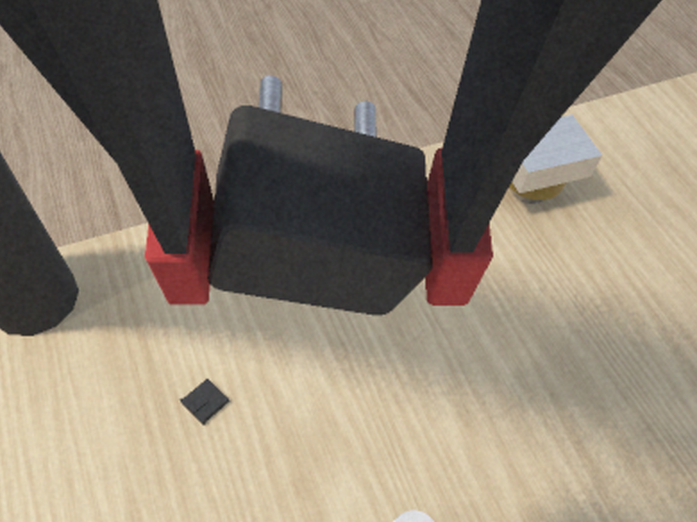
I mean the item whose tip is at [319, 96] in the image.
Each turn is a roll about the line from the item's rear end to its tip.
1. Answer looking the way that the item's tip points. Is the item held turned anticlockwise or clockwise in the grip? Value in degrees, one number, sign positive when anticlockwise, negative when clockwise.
-18.2
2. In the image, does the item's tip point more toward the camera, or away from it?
away
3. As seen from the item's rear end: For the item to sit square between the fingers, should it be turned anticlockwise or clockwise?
anticlockwise
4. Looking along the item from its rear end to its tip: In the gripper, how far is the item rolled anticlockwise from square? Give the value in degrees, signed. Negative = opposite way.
-18.2
